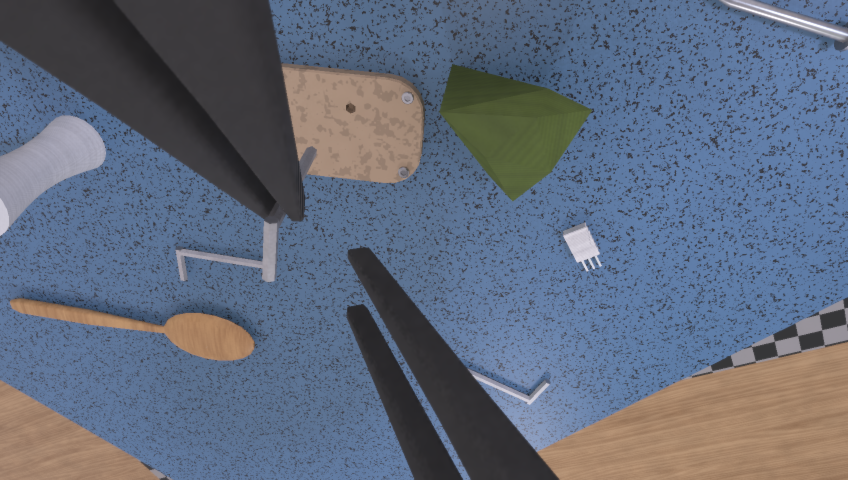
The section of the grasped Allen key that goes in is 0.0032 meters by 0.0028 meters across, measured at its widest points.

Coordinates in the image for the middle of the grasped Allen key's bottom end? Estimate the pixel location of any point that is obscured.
(311, 151)

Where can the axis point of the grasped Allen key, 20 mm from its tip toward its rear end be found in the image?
(294, 183)

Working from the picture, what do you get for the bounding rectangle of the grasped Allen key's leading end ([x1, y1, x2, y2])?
[306, 145, 316, 156]

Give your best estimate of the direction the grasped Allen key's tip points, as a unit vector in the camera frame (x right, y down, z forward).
[0.04, -0.54, 0.84]

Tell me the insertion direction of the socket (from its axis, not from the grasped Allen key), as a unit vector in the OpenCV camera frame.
[0.12, -0.53, 0.84]

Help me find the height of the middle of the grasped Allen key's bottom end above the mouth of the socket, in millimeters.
32.6 mm

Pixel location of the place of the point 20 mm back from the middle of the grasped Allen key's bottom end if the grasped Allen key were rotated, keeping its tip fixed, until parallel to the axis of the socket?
(288, 182)

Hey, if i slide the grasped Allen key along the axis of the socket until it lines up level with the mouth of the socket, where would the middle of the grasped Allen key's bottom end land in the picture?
(340, 112)

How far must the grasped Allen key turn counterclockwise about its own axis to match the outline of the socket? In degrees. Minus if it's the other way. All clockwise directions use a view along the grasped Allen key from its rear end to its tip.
7

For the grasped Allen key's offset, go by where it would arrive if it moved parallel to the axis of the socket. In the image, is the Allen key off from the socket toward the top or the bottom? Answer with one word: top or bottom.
bottom

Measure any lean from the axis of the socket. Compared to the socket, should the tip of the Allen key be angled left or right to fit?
Right.

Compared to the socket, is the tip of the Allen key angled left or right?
Left.

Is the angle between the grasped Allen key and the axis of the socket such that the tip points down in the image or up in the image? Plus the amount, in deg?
0°

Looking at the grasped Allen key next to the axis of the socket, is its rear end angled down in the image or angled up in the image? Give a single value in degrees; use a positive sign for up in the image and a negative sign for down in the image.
0
